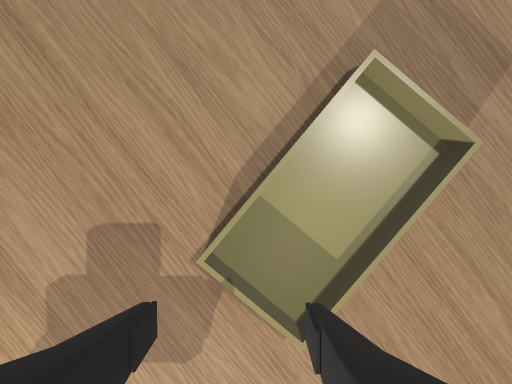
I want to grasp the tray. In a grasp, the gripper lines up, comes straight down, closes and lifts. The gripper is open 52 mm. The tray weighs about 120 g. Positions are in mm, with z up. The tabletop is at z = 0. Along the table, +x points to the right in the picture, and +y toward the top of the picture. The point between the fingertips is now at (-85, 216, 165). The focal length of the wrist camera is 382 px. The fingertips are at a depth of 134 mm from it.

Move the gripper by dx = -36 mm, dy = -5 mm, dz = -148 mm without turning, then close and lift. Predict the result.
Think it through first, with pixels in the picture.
Open fingertips: (162, 250) and (232, 251)
Their height above the table: 17 mm
Way in: clear.
The fingers overlap it by 21 mm from their tips.
Width at the pads: 11 mm
Once gripped, the pads press on it about 20° from head-on.
Weight: about 120 g
Center of mass: (331, 200), 99 mm horizontally from the middle of where it's gripped
The pads can hold that.
Answer: It's held firmly, and lifts cleanly.

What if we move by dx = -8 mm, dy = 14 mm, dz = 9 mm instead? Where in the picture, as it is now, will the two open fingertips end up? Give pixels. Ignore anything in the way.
(125, 286) and (284, 287)

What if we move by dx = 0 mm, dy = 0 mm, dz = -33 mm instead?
(177, 291) and (296, 291)
